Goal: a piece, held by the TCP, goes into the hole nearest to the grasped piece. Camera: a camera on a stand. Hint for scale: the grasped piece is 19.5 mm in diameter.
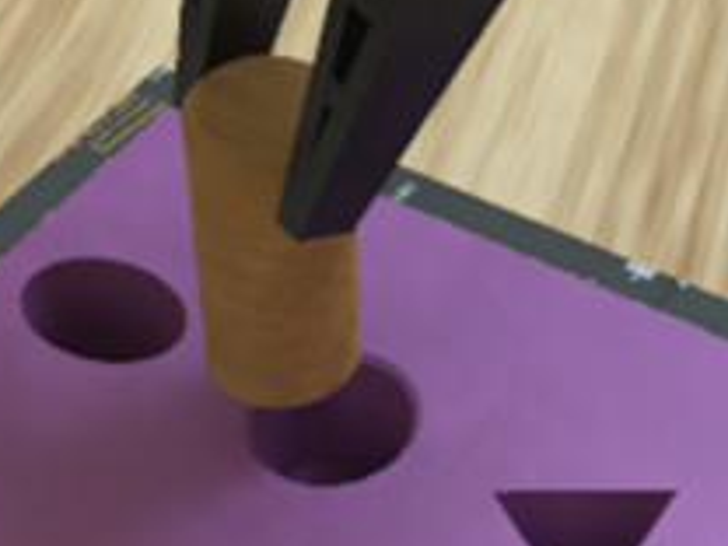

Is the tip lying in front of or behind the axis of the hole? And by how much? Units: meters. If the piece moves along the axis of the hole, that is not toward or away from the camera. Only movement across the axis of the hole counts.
behind, 0.0045 m

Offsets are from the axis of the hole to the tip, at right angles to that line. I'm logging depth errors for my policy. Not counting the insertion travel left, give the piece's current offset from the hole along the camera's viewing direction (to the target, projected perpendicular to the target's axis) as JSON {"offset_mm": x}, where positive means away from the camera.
{"offset_mm": 4.5}

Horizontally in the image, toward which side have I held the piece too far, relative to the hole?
The left.

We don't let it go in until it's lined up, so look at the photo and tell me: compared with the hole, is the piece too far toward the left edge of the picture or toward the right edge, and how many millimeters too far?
Toward the left edge, 5.1 mm

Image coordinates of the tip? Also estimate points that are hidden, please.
[284, 357]

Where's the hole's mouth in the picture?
[331, 416]

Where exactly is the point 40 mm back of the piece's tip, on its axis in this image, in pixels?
[267, 121]

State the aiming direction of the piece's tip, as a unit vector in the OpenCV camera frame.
[-0.05, 0.77, 0.63]

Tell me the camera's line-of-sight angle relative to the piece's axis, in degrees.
42.3 deg

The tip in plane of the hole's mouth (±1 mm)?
no

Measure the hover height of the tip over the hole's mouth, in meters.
0.0073 m

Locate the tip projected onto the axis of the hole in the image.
[327, 377]

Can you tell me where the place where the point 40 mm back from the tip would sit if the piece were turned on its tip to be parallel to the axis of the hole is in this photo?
[254, 121]

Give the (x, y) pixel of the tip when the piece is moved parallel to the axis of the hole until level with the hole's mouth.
[289, 395]
